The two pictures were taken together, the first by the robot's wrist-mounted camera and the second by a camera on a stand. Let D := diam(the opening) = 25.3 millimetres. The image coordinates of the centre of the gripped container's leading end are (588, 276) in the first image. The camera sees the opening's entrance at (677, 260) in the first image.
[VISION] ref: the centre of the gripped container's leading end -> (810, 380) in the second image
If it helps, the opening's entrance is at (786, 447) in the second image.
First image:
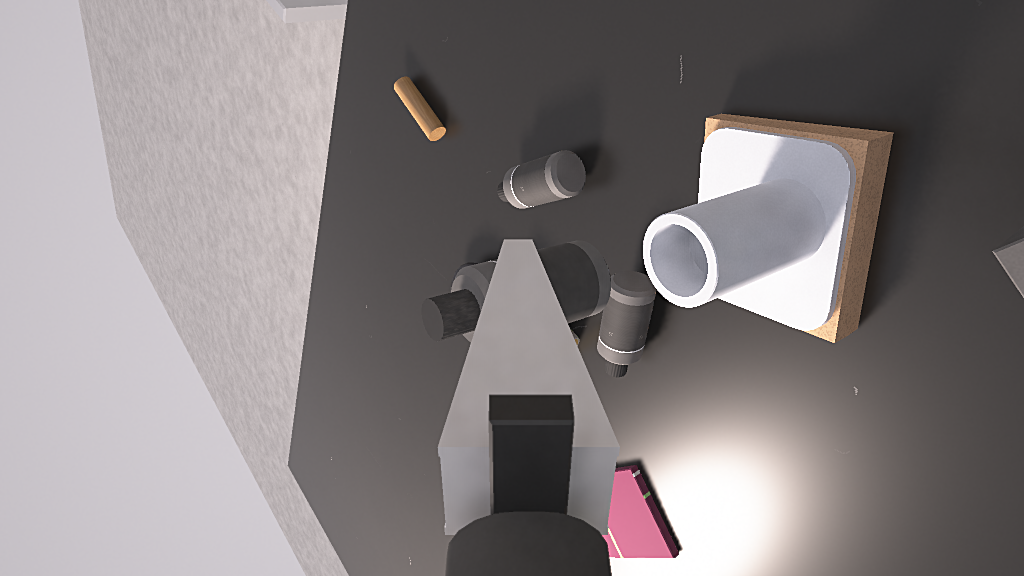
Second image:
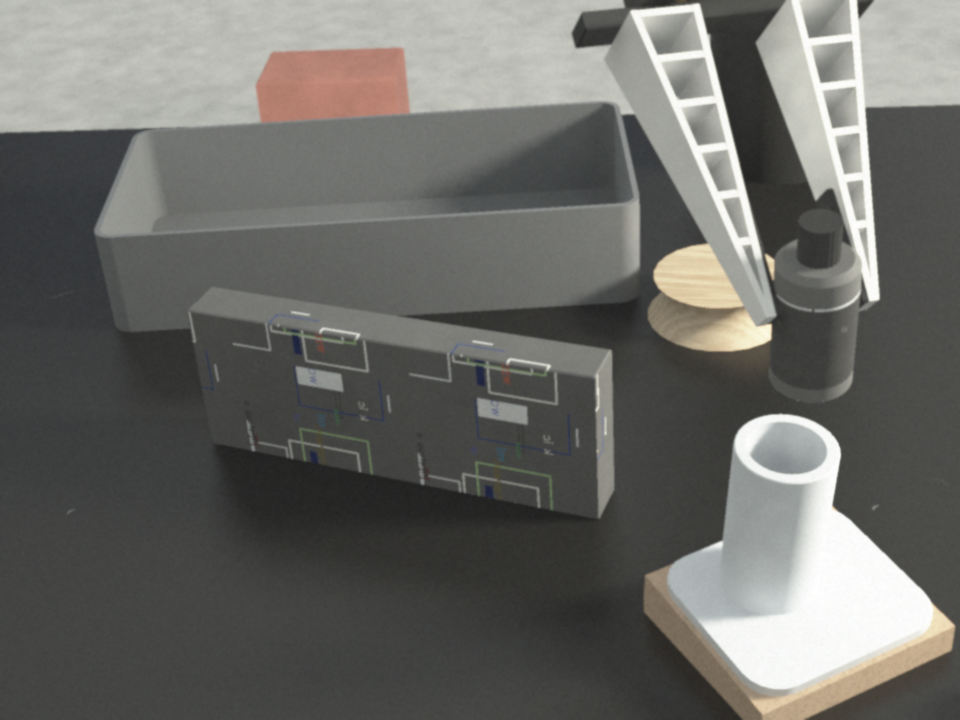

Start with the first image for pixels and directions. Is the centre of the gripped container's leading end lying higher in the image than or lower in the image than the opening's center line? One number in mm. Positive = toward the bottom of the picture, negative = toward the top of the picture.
-5
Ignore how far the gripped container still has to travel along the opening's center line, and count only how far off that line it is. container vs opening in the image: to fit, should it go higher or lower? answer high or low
low
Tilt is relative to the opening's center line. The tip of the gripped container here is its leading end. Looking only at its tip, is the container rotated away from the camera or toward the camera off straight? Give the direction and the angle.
Away from the camera, 3°
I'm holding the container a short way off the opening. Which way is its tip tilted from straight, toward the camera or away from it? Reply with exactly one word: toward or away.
away
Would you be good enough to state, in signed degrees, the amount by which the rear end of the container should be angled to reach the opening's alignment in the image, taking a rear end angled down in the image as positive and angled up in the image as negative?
+3°
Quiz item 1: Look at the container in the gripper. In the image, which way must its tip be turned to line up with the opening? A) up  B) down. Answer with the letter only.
A
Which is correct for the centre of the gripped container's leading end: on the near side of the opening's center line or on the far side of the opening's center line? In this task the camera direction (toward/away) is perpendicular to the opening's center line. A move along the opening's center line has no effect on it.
far side
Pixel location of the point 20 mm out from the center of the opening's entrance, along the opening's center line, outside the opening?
(634, 276)
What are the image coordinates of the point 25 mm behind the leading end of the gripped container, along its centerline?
(526, 293)
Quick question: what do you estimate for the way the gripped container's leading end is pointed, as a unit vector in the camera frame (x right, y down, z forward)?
[0.81, -0.22, 0.54]
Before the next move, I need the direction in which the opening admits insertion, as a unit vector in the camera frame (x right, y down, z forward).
[0.82, -0.27, 0.50]
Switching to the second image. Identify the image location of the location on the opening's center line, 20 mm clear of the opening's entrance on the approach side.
(793, 398)
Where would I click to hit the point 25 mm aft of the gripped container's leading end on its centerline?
(814, 314)
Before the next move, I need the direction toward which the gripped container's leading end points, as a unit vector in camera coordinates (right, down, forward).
[0.09, 0.77, 0.63]
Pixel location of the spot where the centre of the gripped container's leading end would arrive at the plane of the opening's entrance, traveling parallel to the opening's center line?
(797, 463)
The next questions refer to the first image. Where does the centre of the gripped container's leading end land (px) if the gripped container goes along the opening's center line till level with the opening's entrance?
(661, 251)
